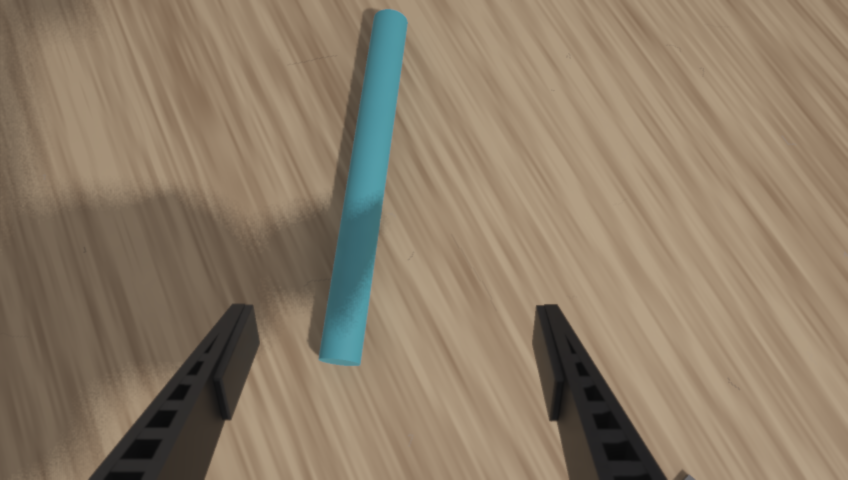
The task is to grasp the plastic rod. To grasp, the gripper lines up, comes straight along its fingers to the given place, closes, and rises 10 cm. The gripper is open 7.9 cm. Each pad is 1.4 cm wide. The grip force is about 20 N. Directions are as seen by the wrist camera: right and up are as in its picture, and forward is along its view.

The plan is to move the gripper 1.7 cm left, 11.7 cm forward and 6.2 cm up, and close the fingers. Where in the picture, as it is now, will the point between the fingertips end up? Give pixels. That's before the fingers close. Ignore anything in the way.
[372, 161]

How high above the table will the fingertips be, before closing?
1.1 cm

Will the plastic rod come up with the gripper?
Yes

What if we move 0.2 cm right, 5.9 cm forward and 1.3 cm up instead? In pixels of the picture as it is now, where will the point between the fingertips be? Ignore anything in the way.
[408, 269]

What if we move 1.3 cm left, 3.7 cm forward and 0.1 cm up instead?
[361, 307]
